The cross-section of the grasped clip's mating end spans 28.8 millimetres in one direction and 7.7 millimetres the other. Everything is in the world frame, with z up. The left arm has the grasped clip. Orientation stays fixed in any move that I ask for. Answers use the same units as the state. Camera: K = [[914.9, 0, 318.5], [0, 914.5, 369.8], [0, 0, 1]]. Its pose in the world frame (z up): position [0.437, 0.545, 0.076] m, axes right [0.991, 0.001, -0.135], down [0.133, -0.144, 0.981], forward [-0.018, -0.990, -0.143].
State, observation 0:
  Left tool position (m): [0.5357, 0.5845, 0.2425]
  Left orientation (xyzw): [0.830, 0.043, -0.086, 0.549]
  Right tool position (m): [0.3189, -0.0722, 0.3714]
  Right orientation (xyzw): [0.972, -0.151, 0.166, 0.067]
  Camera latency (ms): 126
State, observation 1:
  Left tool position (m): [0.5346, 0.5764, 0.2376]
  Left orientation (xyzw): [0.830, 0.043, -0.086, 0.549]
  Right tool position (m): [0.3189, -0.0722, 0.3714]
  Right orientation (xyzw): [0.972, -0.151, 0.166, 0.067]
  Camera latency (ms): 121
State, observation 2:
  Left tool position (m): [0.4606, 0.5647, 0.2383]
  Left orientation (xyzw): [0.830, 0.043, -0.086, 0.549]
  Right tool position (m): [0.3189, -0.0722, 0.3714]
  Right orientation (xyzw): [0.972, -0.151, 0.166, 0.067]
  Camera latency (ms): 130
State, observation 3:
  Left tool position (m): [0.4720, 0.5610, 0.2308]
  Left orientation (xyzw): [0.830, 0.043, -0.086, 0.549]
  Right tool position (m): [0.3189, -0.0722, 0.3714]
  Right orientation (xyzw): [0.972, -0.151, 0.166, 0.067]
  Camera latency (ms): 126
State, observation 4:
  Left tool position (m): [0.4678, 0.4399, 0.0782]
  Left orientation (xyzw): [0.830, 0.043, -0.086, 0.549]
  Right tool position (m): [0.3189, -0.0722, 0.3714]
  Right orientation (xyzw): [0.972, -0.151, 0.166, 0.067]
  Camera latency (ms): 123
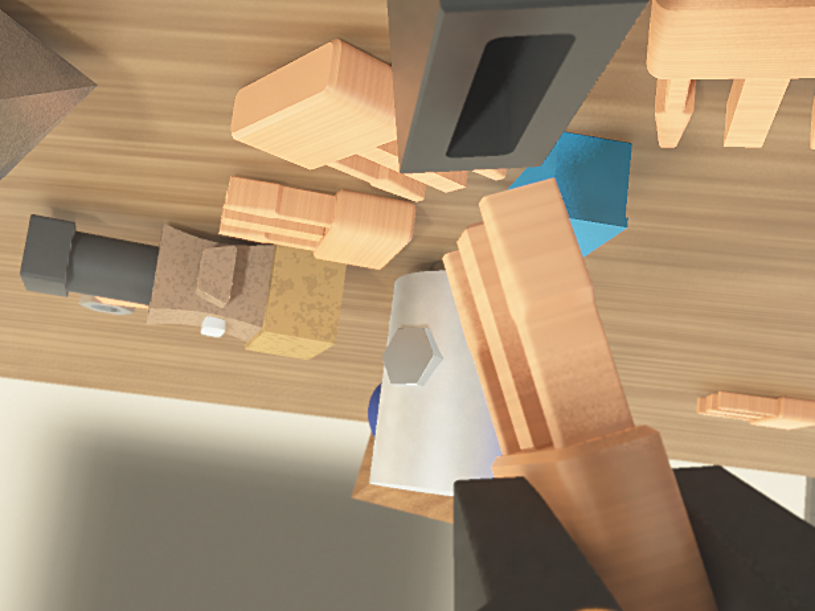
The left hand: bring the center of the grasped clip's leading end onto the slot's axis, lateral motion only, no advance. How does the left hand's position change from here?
[0.0001, 0.0093, 0.0000]
